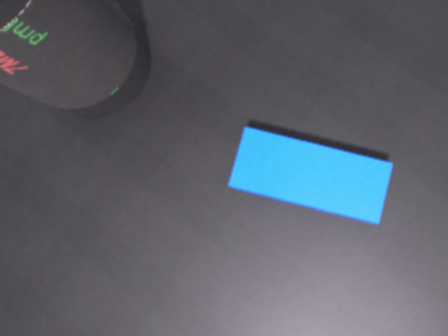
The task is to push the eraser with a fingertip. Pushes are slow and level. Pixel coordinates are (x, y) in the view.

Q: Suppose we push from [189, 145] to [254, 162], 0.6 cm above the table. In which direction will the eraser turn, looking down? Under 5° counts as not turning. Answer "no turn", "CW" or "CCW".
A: no turn
